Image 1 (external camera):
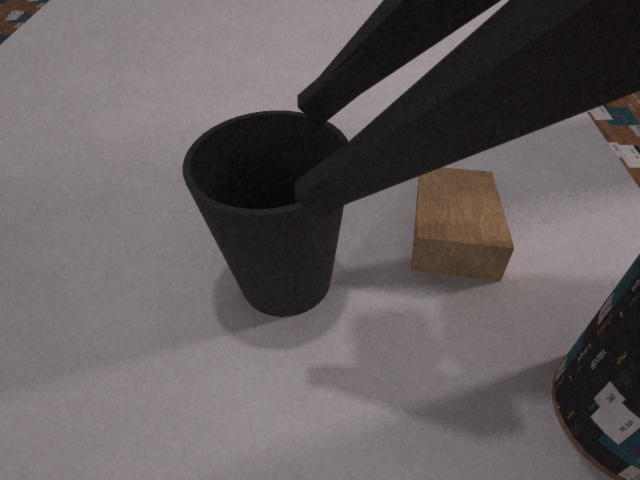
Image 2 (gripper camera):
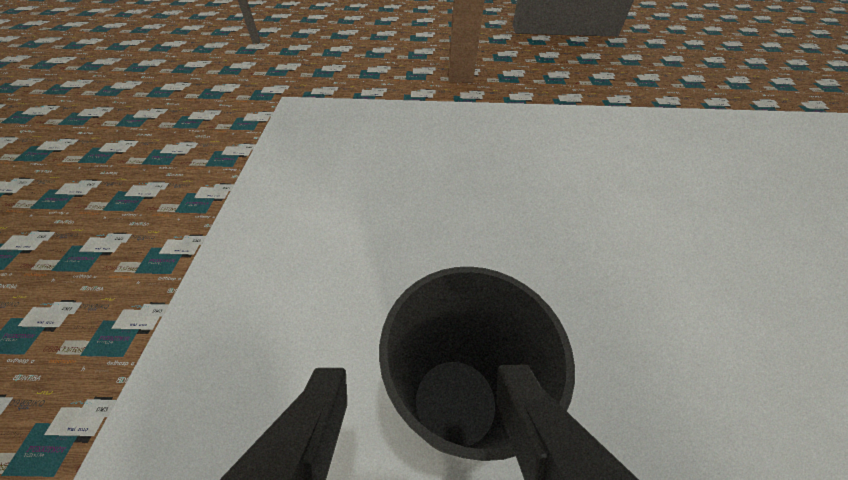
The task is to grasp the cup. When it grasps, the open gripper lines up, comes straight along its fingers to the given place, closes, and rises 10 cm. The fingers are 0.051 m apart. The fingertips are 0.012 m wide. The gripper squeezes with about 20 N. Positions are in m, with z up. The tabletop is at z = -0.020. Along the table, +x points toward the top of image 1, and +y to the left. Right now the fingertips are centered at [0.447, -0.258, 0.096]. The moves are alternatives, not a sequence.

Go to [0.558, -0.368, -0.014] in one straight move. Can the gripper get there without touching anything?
No

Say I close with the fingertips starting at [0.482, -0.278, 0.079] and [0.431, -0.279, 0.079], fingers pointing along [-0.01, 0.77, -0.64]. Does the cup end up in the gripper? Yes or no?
No
